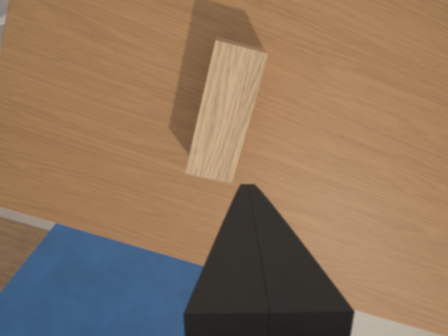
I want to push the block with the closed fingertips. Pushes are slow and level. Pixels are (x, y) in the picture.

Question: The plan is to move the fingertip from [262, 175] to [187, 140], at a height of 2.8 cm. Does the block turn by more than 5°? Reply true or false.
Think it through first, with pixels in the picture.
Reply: In the picture, it goes mostly left.
The center of mass is at [224, 110].
The push's line passes below the center of mass.
Pushing left, below the center of mass, turns it clockwise.
Answer: true
